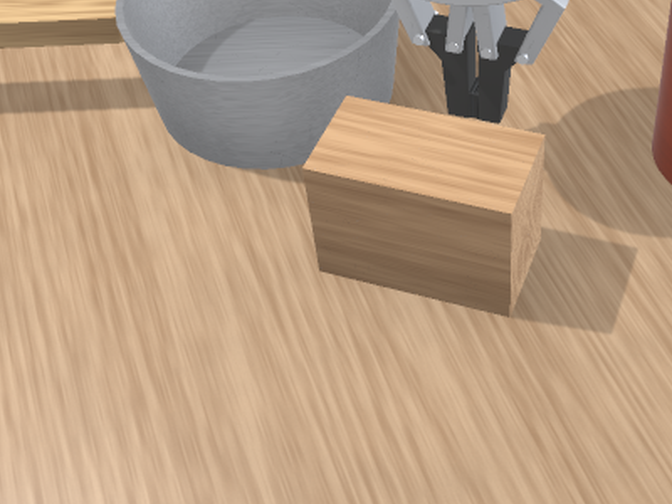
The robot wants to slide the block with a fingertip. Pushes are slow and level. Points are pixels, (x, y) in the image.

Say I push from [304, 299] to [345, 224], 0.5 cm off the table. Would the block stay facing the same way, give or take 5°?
No.
